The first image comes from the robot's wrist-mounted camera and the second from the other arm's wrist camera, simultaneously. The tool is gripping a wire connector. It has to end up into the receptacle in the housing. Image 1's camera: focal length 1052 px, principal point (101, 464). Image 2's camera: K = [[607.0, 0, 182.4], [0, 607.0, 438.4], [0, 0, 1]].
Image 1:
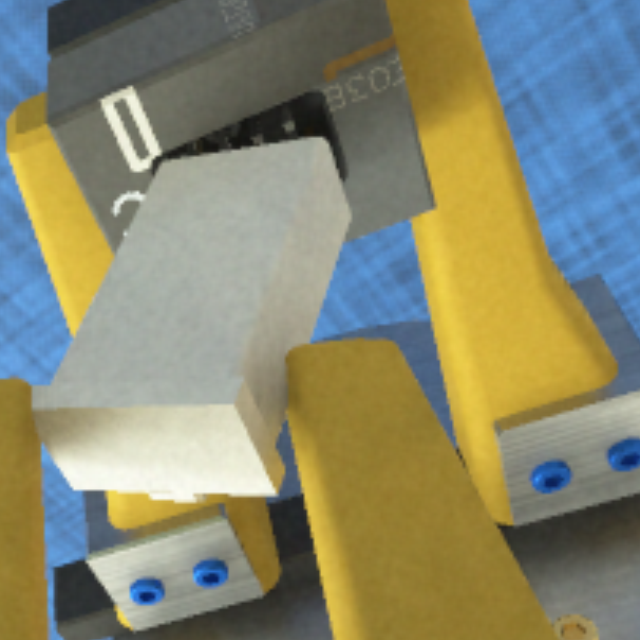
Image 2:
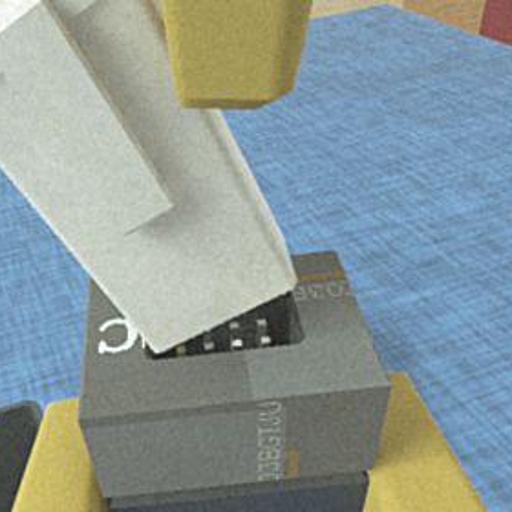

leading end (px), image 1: (255, 189)
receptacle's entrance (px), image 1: (249, 170)
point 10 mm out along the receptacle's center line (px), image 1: (269, 243)
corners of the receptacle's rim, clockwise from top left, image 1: (145, 160), (322, 85), (351, 180), (184, 246)
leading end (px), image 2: (219, 296)
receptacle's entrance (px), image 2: (220, 322)
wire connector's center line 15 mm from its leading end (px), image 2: (118, 140)
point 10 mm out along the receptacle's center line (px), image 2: (214, 216)
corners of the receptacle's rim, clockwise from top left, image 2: (143, 303), (290, 286), (307, 343), (144, 361)
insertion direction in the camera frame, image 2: [0.09, 0.66, 0.75]
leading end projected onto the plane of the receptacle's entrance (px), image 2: (221, 322)
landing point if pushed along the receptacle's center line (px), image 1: (250, 170)

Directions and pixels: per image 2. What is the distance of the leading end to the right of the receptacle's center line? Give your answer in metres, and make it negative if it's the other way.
0.0000

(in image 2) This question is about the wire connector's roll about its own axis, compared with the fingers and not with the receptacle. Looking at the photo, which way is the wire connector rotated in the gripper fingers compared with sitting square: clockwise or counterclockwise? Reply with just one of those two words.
counterclockwise

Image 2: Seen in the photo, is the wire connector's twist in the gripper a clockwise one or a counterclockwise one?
It's a counterclockwise twist.

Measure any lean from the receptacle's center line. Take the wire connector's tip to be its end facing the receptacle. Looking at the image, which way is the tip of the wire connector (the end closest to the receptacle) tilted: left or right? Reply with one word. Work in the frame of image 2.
right

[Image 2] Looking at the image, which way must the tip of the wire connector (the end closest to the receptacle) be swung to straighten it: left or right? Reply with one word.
left

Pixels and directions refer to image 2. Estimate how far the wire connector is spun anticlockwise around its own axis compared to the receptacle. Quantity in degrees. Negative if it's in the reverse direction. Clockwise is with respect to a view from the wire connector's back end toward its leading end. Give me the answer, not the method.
0

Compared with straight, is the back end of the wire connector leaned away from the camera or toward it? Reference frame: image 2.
Toward the camera

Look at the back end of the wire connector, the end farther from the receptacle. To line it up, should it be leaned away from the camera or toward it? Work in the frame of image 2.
Away

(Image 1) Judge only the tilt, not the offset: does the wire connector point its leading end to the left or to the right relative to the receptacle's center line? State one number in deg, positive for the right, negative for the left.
24
